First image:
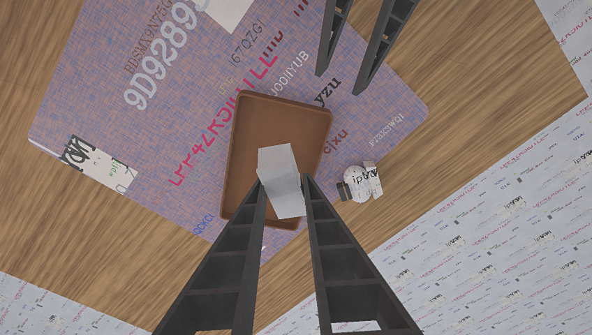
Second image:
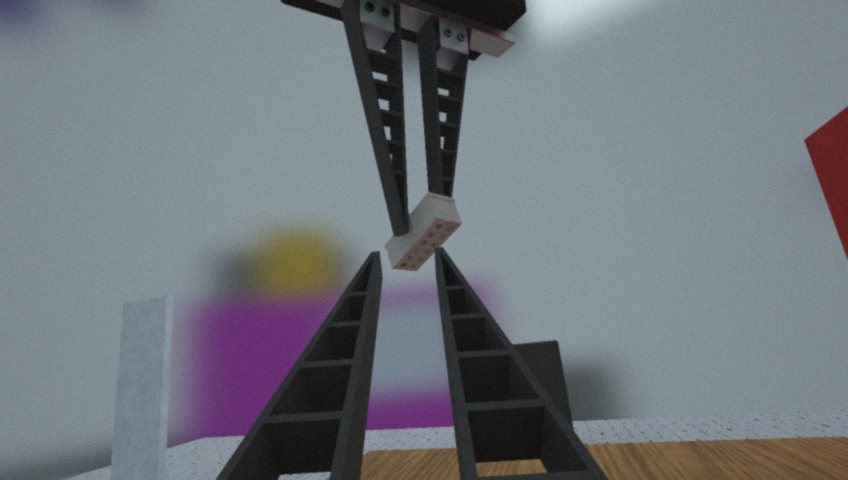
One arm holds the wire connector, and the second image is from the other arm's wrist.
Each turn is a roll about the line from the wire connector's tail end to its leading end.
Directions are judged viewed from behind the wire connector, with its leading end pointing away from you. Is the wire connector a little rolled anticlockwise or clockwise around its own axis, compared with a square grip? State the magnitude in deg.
anticlockwise, 8 degrees
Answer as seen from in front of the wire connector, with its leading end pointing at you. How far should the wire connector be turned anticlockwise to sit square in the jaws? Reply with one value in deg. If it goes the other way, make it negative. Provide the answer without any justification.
+8
